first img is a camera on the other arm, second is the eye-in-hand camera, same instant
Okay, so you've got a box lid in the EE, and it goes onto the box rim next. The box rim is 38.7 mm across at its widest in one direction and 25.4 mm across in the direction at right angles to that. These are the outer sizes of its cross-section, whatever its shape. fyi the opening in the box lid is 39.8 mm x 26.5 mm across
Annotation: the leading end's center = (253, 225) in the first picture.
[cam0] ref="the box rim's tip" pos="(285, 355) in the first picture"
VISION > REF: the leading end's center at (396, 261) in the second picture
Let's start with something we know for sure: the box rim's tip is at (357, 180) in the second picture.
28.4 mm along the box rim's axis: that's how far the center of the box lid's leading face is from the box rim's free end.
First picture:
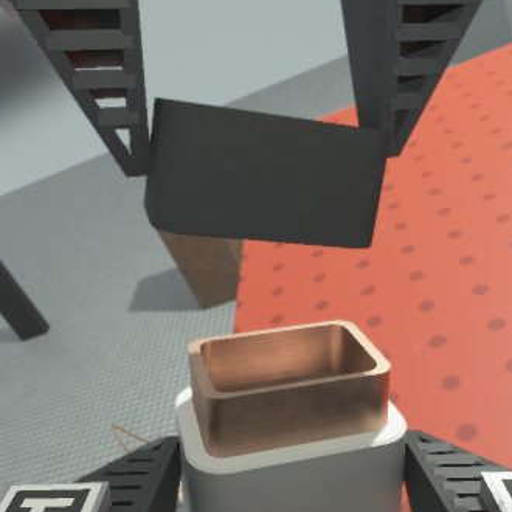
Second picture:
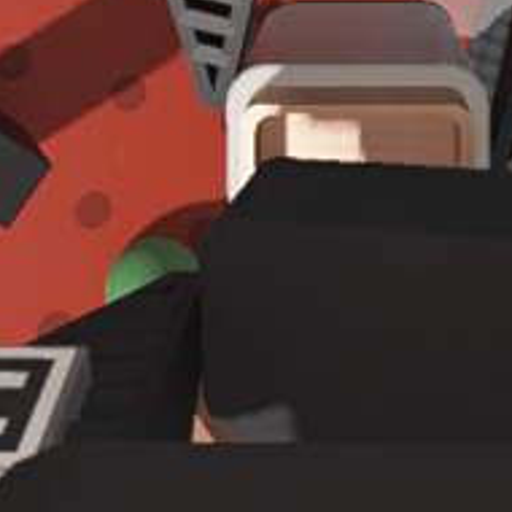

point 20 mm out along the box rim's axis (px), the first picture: (284, 266)
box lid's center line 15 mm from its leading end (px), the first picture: (264, 149)
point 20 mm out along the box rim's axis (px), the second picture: (356, 224)
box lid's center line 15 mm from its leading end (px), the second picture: (378, 315)
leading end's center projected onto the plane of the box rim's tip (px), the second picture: (390, 193)
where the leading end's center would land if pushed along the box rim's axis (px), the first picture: (257, 353)
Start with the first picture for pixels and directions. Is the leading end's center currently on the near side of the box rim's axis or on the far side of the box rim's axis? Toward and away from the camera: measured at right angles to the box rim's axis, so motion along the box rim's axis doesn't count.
far side
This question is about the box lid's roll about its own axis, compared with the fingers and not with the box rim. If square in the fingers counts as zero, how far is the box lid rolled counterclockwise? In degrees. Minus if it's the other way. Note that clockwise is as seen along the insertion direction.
0.3
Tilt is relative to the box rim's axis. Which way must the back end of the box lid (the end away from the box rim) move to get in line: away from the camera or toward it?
Toward it
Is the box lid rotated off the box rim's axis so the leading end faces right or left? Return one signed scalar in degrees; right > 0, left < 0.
-9.4
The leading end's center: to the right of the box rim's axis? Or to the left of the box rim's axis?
left
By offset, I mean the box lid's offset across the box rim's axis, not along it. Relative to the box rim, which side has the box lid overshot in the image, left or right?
Left
